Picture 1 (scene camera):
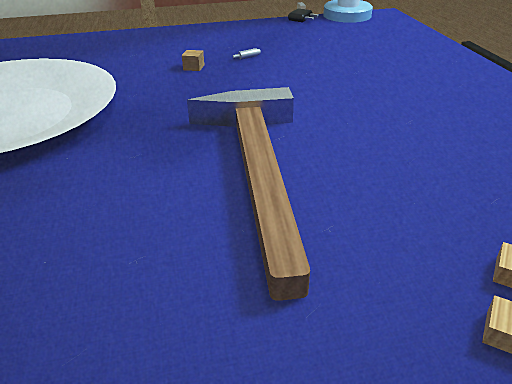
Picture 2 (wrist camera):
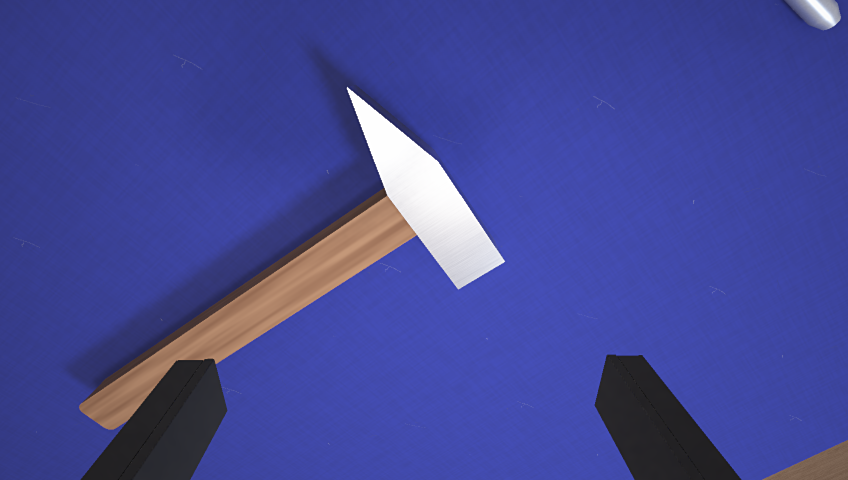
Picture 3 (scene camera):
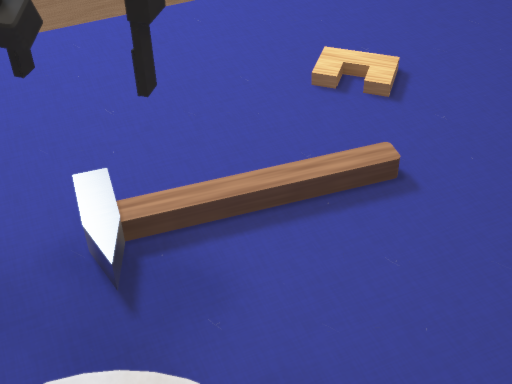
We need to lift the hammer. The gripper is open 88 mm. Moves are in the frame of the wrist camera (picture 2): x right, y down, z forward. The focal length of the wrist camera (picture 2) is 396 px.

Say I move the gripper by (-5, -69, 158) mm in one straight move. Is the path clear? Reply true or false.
false

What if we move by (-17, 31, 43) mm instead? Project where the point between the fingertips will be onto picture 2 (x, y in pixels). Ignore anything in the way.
(365, 429)
